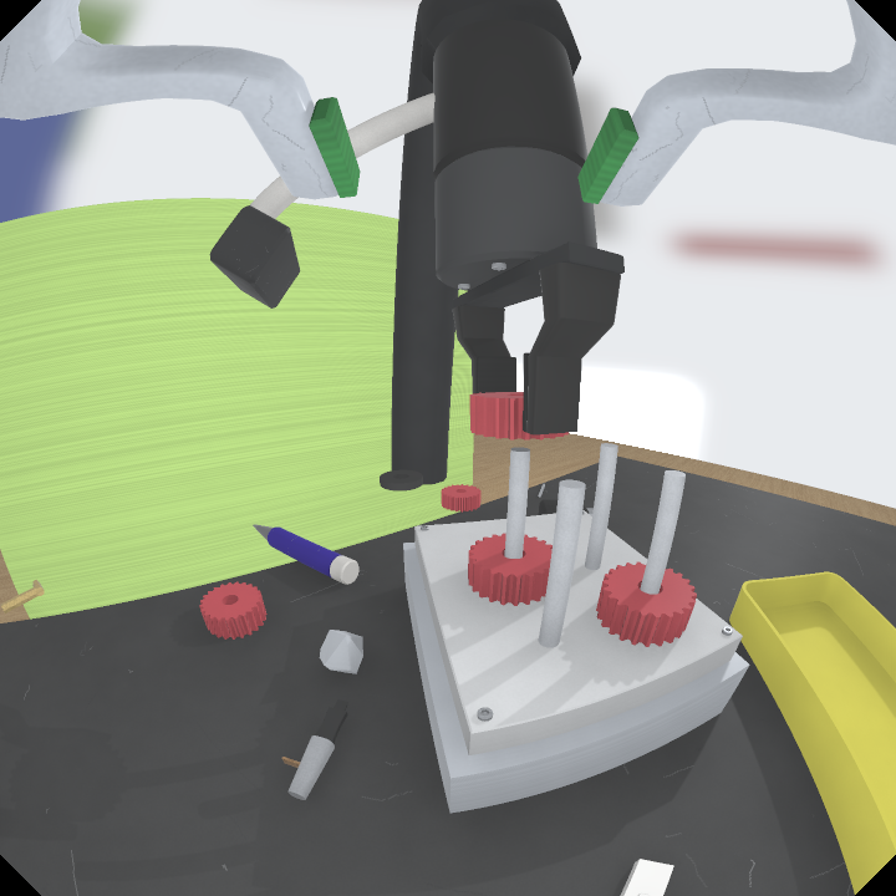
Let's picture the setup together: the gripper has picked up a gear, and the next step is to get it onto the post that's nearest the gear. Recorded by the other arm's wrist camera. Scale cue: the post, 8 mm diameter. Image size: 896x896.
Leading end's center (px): (519, 430)
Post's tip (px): (520, 449)
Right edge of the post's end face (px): (530, 450)
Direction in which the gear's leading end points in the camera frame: [0.02, 0.98, 0.21]
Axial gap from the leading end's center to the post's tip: 7 mm
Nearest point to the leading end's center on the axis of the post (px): (521, 431)
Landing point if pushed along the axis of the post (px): (519, 448)
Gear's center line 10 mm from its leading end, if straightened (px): (520, 406)
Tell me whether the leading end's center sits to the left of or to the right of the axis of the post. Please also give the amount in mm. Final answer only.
1 mm left
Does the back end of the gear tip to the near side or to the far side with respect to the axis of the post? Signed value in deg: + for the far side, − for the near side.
1.5
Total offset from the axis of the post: 2 mm
